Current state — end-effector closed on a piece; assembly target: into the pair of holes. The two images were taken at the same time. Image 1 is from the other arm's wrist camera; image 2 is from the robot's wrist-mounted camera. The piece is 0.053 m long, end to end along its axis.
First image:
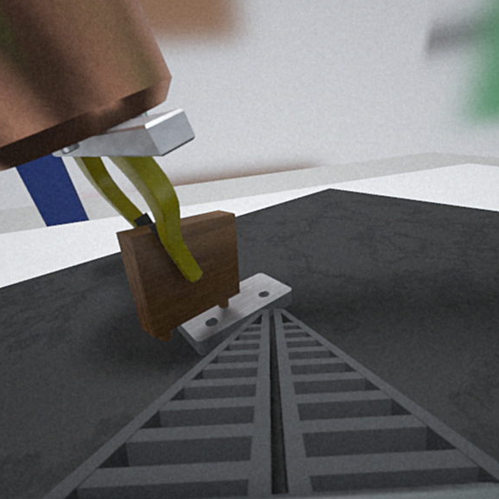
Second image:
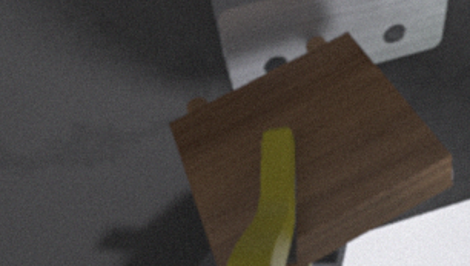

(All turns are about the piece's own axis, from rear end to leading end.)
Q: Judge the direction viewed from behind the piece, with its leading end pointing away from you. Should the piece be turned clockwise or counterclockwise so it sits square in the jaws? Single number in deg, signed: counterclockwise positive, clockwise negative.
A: -5

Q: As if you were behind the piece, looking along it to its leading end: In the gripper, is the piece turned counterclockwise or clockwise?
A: Counterclockwise

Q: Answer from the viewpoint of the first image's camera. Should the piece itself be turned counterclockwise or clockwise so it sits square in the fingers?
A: Clockwise
